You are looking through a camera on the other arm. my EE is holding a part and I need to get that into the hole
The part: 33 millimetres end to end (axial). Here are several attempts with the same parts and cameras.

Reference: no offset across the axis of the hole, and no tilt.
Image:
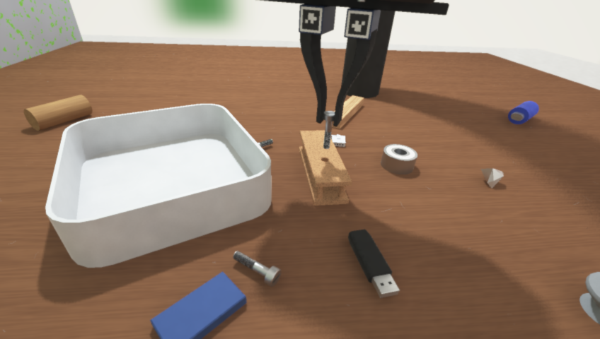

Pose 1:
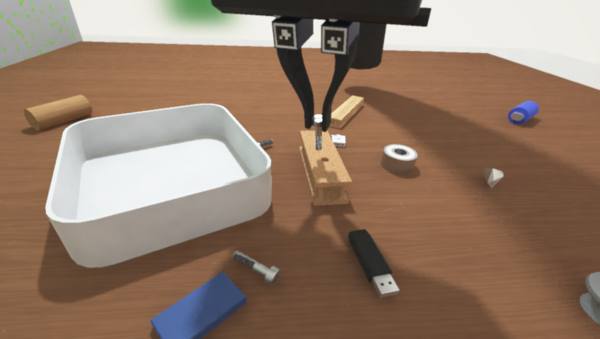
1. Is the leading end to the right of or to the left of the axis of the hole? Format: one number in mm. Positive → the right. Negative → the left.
-6.6
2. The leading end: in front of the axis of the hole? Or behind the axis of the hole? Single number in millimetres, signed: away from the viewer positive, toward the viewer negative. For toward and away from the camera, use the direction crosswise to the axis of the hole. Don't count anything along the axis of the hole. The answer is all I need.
0.5
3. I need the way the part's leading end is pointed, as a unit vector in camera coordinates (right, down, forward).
[0.05, 0.72, 0.69]
